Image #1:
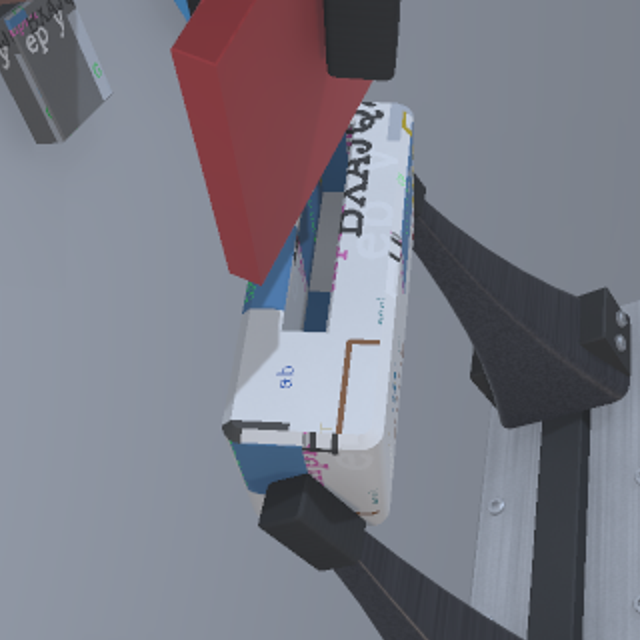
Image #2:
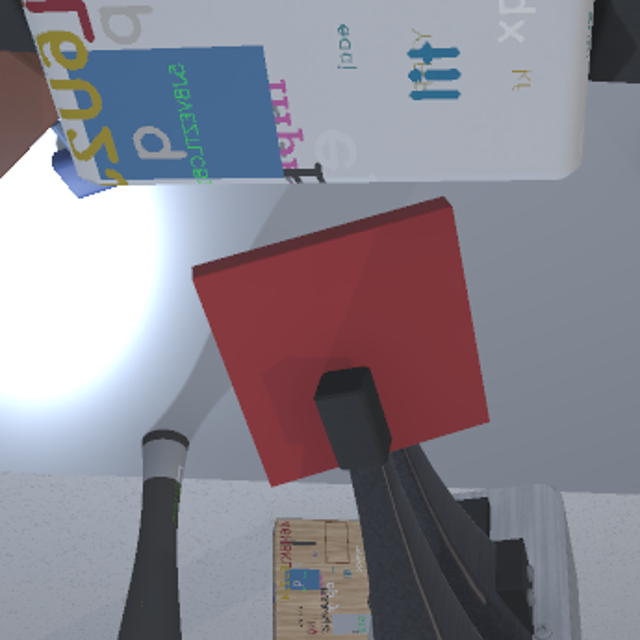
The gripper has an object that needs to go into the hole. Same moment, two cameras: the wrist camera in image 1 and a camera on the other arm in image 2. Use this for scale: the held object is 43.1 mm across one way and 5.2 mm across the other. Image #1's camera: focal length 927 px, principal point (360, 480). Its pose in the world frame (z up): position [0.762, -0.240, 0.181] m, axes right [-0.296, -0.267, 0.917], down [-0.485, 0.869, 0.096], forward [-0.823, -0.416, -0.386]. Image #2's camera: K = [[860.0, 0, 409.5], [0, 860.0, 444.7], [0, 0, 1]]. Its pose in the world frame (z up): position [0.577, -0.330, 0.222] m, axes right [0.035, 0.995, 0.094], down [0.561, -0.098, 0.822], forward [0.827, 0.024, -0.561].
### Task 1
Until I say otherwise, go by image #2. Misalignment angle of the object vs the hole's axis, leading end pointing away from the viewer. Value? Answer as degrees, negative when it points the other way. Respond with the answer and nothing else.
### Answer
6
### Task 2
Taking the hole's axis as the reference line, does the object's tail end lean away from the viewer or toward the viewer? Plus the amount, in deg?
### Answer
6° toward
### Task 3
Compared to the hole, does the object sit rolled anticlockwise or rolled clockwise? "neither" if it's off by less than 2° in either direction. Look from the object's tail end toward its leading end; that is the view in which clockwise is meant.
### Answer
Clockwise
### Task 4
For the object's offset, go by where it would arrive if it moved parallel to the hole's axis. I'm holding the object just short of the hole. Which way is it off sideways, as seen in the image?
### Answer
Right.
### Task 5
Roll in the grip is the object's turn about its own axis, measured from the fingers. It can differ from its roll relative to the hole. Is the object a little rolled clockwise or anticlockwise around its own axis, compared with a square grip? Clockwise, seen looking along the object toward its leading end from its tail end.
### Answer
Clockwise
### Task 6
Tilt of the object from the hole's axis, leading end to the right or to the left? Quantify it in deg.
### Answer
7° left
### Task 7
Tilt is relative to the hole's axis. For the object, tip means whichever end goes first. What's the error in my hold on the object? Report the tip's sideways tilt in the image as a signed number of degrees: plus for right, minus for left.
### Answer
-7°
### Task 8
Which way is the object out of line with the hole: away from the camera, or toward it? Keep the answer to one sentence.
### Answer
It is out of line toward the camera.
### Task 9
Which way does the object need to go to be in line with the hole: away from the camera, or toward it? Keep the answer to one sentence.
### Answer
It needs to go away from the camera.
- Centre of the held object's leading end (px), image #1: (308, 165)
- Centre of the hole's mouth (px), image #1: (319, 218)
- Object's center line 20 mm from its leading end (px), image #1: (300, 68)
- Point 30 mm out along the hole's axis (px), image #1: (297, 66)
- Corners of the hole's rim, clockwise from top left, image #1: (313, 120), (353, 121), (325, 330), (280, 328)
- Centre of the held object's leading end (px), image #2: (321, 235)
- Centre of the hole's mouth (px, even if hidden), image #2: (291, 147)
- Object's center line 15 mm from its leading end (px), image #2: (343, 316)
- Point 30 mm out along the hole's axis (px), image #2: (317, 316)
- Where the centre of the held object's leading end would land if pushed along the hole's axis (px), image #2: (308, 148)
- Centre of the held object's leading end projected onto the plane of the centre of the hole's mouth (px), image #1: (318, 231)
